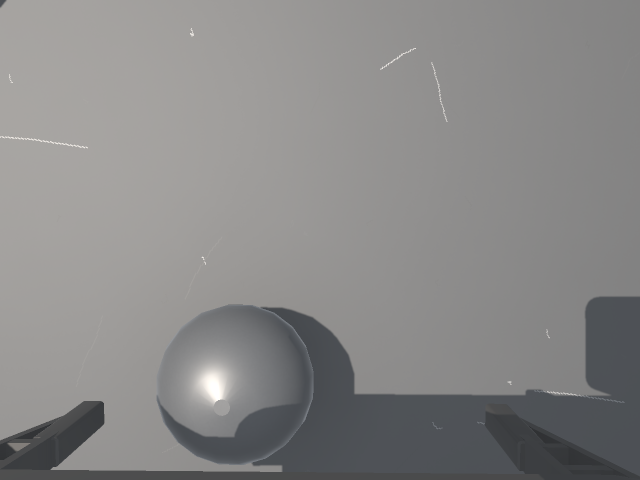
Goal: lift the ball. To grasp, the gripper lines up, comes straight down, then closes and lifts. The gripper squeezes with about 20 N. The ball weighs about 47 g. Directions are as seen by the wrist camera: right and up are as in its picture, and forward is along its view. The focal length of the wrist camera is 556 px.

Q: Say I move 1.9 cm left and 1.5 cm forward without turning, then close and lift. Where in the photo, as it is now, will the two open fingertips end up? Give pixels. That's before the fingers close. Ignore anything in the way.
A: [62, 397] and [408, 399]

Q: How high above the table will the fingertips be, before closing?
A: 4.3 cm

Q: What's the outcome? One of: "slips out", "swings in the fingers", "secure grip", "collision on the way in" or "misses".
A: slips out

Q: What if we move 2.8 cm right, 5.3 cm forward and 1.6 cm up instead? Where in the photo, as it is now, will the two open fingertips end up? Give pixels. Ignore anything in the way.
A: [231, 327] and [516, 328]

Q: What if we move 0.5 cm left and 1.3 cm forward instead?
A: [106, 400] and [457, 402]
